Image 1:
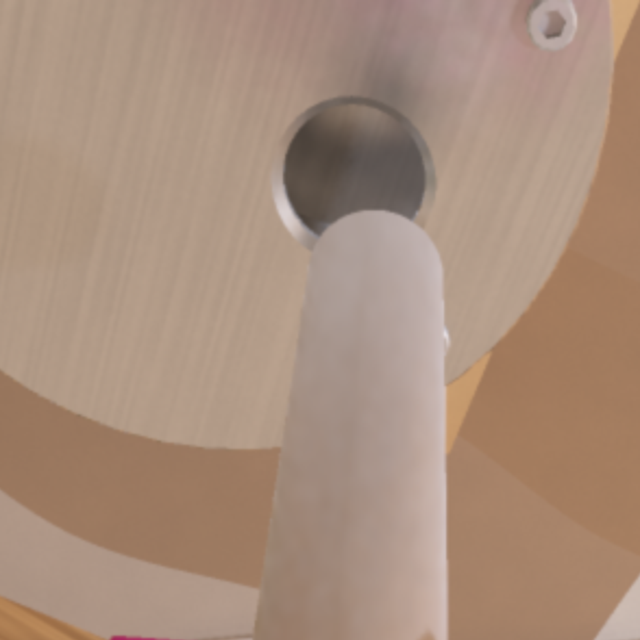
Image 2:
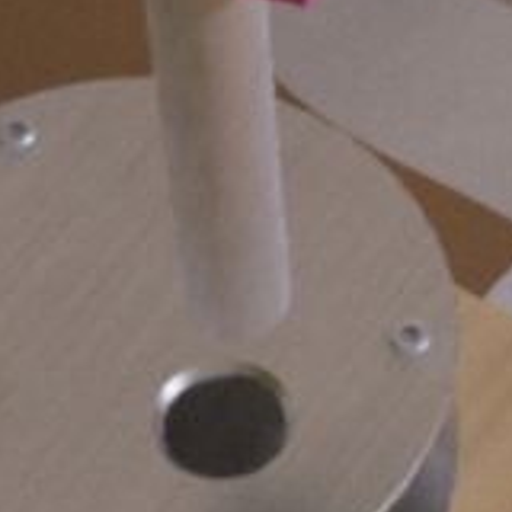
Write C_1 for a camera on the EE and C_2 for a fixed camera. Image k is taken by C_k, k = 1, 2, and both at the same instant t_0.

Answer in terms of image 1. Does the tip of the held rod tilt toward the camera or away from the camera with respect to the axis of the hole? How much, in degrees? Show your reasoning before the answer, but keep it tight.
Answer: Tip at (376, 271)
50 mm back along its center line: (360, 495)
If it were straight, that would be at (361, 489)
The difference has a component of 6.3 px away from the camera
At about 9.84 px/mm, that's 6.3 / 9.84 = 0.6 mm
Its back end leans asin(0.6 / 50) = 1° that way, so its tip points toward the camera
Final answer: 1° toward
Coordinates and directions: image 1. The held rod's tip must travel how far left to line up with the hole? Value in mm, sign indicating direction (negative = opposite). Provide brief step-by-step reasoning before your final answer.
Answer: Tip at (376, 271), hole at (353, 183)
Gap along the axis ≈ 30.2 mm
Pushed straight in, it lands at (382, 179)
Its miss has a component of 27.9 px right
Scale that way ≈ 7.73 px/mm
Offset = 27.9 / 7.73 = 3.6 mm
Final answer: 3.6
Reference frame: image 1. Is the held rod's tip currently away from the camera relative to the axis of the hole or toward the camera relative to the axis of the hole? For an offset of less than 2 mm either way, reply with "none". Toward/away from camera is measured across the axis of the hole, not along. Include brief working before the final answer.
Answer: Image 1: tip at (376, 271), hole at (353, 183)
Image 2: tip at (237, 305), hole at (223, 419)
Let g be the gap along the axis, d the offset away from image 1's camera, and s the offset to the right in image 1
s ≈ 3.6 mm
In image 1 it looks 8.8 mm out along the axis: 0.33 g + 0.95 d - 0.02 s = 8.8
In image 2 it looks 16.0 mm out along the axis: 0.55 g - 0.75 d - 0.36 s = 16.0
Solving: g = 30.0 mm, d = -1.1 mm
Final answer: none
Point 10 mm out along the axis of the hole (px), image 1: (350, 211)
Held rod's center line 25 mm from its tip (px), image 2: (226, 203)
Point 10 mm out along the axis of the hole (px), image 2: (219, 382)
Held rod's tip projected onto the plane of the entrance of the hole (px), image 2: (248, 420)
